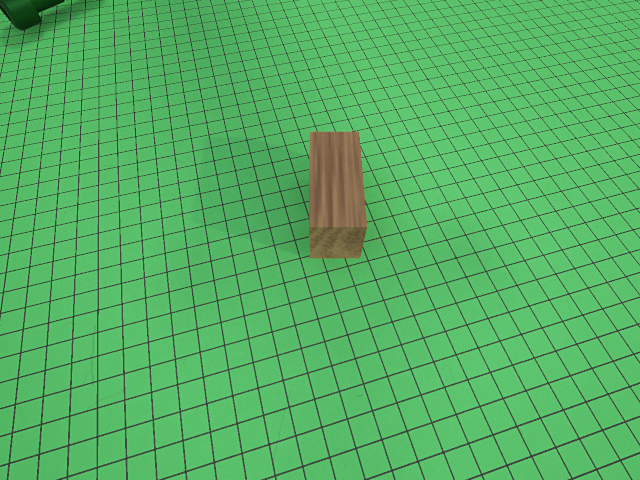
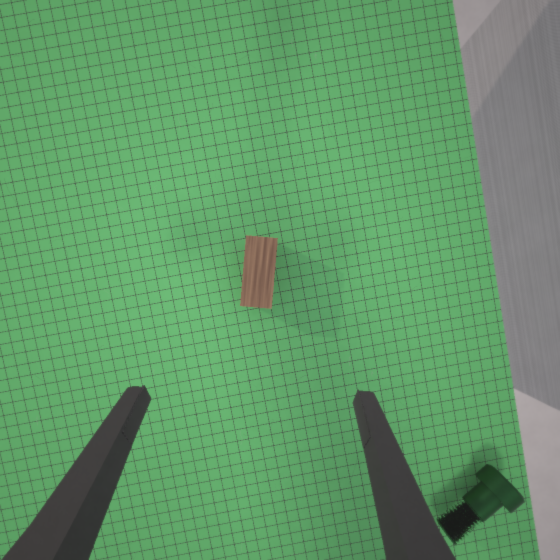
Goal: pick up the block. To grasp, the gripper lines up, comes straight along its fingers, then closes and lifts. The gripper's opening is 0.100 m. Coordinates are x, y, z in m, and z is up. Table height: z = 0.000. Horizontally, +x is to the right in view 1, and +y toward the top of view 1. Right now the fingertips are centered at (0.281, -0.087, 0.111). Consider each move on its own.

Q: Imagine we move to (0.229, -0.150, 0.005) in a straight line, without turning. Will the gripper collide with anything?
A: Yes

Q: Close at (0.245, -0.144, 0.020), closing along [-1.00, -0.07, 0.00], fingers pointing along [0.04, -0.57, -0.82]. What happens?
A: A finger hits the block on the way in.

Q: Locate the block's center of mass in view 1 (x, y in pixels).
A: (334, 194)

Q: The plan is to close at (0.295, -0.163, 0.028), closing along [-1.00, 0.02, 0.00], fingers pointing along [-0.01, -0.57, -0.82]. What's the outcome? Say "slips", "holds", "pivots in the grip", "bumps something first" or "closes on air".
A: holds

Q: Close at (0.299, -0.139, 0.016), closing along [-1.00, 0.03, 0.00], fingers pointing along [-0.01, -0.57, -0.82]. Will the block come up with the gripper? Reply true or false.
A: true

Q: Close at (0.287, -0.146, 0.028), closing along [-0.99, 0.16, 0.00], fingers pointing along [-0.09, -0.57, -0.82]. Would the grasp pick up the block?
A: Yes.

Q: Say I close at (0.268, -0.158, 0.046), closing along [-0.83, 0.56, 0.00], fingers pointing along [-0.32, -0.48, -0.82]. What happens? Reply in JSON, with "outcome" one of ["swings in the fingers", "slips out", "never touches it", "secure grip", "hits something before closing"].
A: {"outcome": "never touches it"}

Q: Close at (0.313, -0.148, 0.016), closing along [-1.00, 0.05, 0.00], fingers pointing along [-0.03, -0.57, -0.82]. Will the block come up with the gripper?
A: Yes.

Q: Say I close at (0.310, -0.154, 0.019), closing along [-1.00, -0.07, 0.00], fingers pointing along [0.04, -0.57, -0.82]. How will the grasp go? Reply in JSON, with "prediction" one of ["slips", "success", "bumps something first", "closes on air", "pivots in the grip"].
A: {"prediction": "success"}

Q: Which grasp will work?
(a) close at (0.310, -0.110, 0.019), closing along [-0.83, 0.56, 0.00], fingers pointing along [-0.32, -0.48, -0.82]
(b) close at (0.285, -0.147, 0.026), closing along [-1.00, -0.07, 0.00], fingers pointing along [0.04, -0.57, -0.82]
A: (b)
